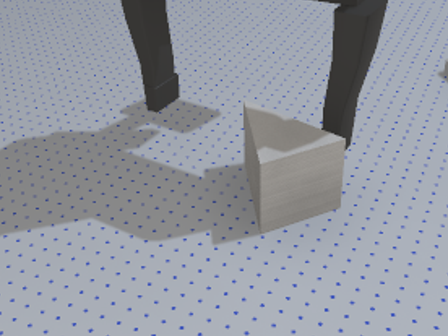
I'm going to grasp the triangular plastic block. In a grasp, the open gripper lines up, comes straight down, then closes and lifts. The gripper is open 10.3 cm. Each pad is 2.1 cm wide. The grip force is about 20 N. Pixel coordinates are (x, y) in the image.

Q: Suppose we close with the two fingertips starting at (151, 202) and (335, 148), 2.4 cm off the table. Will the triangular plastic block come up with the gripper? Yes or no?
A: Yes
